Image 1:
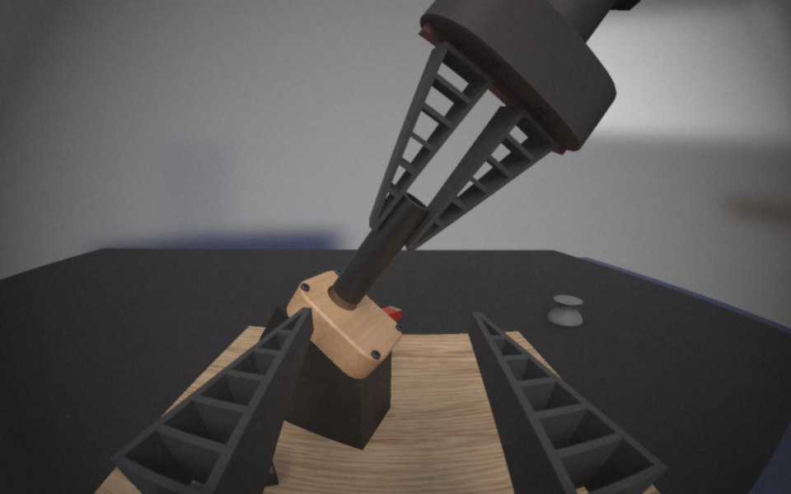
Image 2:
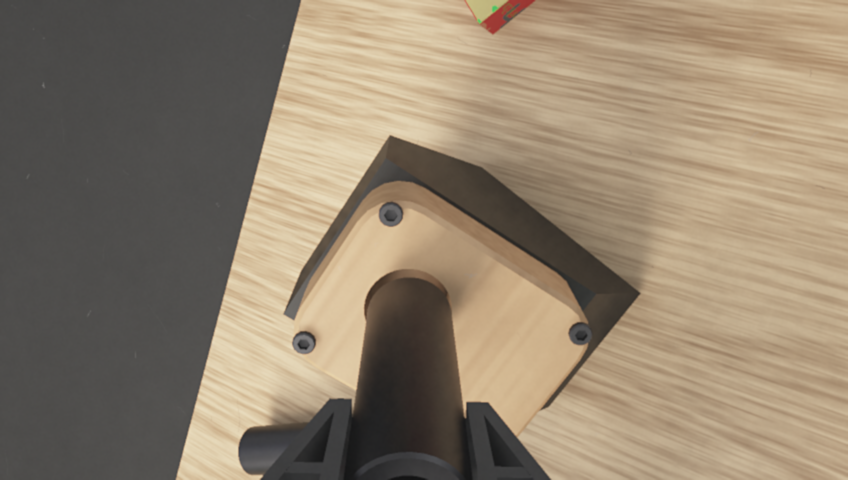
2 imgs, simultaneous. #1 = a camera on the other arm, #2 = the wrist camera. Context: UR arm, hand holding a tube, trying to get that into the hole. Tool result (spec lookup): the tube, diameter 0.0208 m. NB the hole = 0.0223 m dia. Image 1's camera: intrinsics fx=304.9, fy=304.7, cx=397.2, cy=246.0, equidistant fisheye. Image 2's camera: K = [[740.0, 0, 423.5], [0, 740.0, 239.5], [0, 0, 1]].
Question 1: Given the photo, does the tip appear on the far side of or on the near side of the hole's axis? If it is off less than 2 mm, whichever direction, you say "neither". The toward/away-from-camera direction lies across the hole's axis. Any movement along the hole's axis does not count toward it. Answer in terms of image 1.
neither
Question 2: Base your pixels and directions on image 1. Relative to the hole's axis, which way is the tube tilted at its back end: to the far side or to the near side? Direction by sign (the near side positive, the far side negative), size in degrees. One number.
0
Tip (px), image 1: (347, 292)
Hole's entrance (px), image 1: (342, 297)
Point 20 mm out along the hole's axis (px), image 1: (359, 275)
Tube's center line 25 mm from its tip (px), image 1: (368, 263)
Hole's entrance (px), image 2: (407, 310)
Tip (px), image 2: (409, 316)
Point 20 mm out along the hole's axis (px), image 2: (407, 345)
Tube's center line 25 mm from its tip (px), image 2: (409, 364)
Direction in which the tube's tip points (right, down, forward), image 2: [-0.02, -0.31, 0.95]
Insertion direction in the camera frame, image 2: [-0.01, -0.31, 0.95]
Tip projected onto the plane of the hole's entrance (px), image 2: (409, 308)
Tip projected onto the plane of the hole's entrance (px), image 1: (343, 297)
